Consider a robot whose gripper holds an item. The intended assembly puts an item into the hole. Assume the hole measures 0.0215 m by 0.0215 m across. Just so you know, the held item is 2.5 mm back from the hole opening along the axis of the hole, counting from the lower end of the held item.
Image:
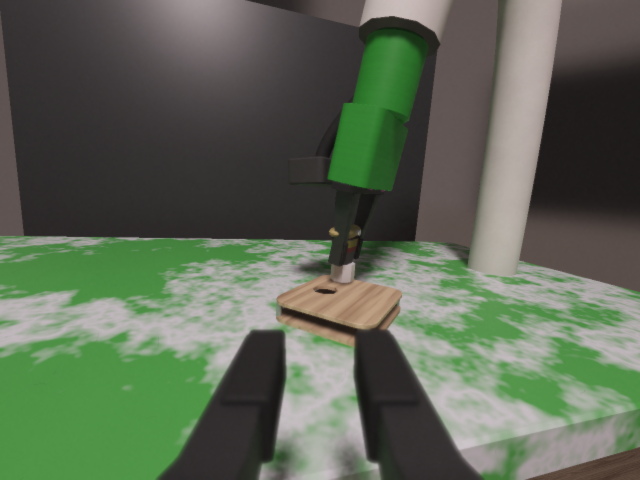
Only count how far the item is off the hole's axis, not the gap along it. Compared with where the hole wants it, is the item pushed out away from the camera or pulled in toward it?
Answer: Pushed out

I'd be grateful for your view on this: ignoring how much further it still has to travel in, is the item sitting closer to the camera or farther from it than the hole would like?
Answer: farther

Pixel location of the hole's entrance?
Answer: (325, 289)

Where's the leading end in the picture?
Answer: (342, 279)

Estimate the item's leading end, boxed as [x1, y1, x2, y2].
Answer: [331, 276, 352, 282]

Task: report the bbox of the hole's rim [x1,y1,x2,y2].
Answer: [313, 285, 337, 294]

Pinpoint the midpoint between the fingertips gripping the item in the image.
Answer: (344, 260)

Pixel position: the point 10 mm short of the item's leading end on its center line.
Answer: (342, 269)

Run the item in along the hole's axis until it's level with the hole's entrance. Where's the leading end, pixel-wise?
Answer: (341, 282)
